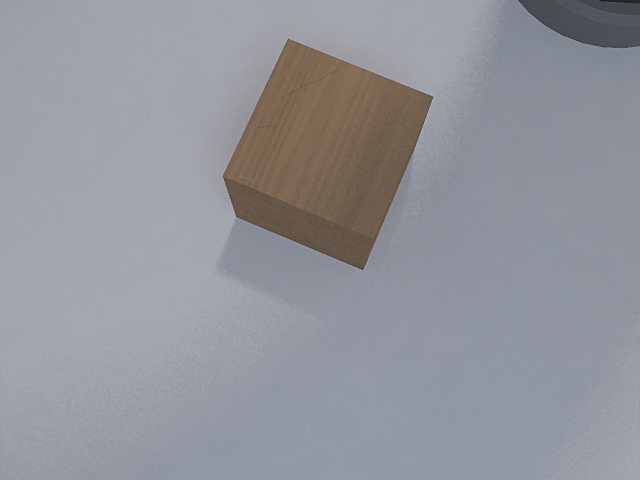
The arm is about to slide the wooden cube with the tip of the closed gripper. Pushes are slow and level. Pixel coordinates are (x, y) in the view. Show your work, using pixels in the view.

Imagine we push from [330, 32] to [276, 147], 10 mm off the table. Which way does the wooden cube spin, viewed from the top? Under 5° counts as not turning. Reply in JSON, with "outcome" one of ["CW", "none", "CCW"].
Center of mass: [327, 161]
Looking along the push, its line passes 20 mm right of the center of mass.
Pushing on the right turns it counterclockwise.
Answer: {"outcome": "CCW"}
